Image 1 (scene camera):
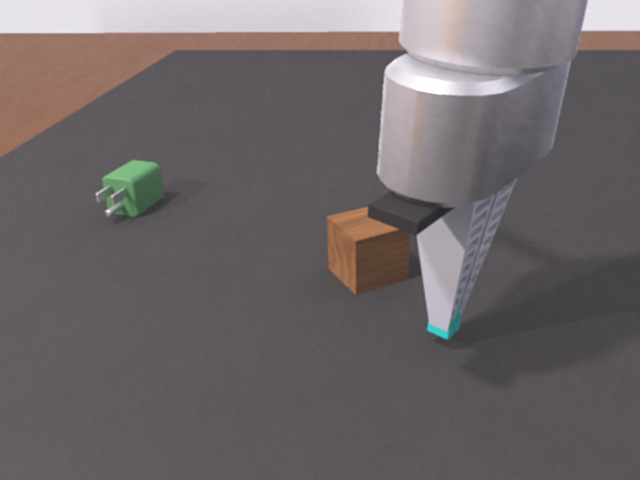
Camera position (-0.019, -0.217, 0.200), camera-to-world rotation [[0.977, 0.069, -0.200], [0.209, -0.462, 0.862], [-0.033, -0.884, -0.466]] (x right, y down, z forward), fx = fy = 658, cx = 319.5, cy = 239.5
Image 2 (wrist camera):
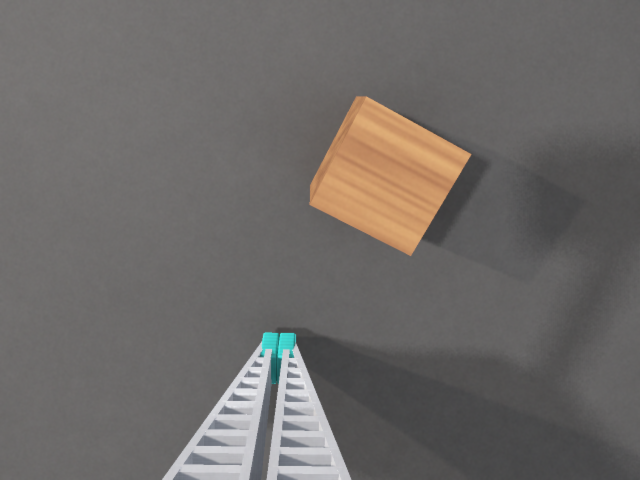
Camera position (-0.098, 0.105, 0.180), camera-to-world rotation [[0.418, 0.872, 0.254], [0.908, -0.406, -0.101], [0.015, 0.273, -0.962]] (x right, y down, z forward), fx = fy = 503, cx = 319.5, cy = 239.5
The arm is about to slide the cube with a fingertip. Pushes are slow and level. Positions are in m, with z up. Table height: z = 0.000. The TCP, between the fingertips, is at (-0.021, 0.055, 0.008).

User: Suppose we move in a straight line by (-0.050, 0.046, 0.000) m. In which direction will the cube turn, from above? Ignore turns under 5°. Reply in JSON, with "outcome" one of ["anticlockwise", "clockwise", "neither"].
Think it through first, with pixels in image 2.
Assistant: The push goes from (279, 345) to (337, 176).
In image 2, it goes mostly up.
The center of mass is at (381, 171). Projected to the push's height, it's at (378, 167).
The push's line passes left of the center of mass.
Pushing up, left of the center of mass, turns it clockwise.
Answer: {"outcome": "clockwise"}
